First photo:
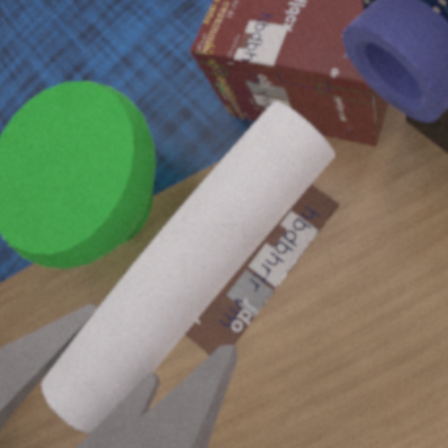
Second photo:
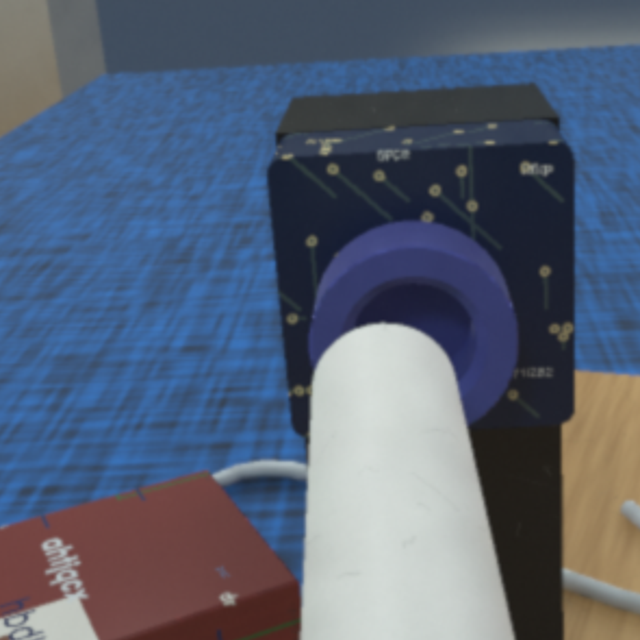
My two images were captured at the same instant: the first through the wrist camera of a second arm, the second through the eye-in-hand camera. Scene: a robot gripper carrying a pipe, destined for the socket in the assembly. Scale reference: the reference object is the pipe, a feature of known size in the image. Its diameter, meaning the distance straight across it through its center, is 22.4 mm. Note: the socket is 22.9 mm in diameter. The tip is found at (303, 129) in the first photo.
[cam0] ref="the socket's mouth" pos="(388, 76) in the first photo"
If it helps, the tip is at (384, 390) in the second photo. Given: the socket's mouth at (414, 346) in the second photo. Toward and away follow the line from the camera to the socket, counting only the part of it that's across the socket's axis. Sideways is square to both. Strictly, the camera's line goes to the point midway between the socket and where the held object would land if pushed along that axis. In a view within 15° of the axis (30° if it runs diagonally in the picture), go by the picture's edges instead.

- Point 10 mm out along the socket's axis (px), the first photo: (366, 98)
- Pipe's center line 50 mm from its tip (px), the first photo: (184, 268)
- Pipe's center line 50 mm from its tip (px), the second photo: (400, 577)
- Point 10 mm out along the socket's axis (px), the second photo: (415, 368)
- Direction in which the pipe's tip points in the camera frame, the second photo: [-0.06, -0.38, 0.92]
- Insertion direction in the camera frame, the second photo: [-0.01, -0.36, 0.93]
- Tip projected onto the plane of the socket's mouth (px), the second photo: (385, 322)
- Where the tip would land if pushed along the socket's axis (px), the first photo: (375, 58)
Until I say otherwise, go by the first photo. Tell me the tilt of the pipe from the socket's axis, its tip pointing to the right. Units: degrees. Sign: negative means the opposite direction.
-3
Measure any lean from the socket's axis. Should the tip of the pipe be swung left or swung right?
It should be swung right.
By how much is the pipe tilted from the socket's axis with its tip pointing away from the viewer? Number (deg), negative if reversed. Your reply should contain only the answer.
0
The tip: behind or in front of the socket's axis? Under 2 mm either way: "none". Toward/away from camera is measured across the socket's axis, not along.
In front
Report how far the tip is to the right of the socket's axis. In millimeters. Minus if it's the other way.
-6.4
